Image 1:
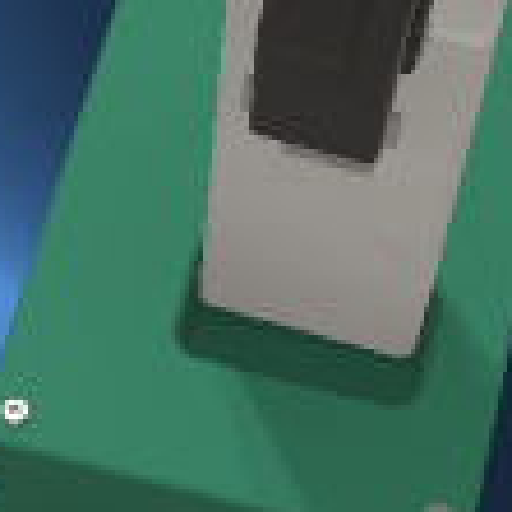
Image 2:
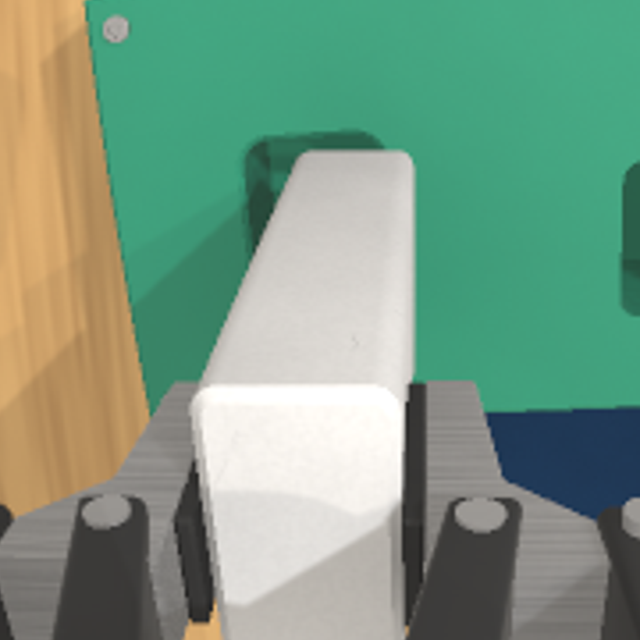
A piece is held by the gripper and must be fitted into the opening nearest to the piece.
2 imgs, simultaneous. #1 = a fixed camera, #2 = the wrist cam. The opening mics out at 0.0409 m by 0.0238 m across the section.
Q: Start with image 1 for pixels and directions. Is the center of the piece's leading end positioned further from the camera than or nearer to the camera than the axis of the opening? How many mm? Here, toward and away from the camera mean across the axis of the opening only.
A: 6.4 mm further
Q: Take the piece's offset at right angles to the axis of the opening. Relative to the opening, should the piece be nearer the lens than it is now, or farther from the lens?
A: Nearer
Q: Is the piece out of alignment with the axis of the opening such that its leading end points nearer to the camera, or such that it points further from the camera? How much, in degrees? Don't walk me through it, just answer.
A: 0°
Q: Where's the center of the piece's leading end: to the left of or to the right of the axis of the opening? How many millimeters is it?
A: 0.6 mm right
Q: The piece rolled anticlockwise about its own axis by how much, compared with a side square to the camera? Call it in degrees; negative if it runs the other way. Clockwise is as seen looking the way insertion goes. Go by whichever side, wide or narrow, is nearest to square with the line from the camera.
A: -6
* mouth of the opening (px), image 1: (307,317)
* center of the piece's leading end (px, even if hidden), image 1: (316,285)
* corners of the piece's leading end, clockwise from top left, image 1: (232,216), (429,270), (404,356), (203,300)
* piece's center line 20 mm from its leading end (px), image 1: (328,220)
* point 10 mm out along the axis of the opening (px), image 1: (313,286)
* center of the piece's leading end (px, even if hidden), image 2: (356,252)
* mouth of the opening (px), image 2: (319,253)
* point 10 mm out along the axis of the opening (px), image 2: (314,274)
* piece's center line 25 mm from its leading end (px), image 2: (346,309)
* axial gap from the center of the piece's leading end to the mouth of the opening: 0.2 mm
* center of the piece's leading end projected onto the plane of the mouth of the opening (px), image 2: (356,252)
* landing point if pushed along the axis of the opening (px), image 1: (316,285)
